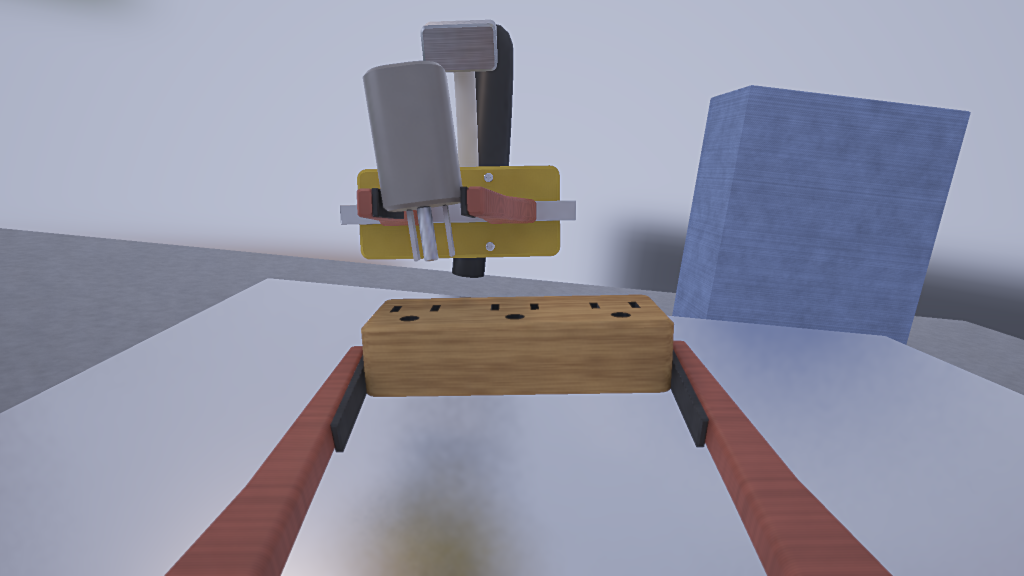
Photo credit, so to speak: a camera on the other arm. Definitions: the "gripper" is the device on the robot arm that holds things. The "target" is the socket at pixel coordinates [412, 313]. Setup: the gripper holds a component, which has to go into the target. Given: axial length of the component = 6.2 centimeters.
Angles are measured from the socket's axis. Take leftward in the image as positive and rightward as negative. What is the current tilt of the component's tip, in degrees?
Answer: -5°
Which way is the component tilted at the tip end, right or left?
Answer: Right
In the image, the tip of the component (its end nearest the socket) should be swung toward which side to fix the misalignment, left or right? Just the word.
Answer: left
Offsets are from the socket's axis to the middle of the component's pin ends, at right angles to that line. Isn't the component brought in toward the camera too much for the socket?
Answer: No
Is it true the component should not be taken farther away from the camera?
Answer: Yes
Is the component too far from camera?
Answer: Yes
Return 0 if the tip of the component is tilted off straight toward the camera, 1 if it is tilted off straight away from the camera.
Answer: 0
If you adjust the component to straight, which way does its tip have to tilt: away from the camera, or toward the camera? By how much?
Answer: Away from the camera, 7 degrees
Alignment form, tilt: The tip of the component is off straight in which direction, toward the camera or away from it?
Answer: The tip is off straight by 7° toward the camera.
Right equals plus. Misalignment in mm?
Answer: 7.7 mm
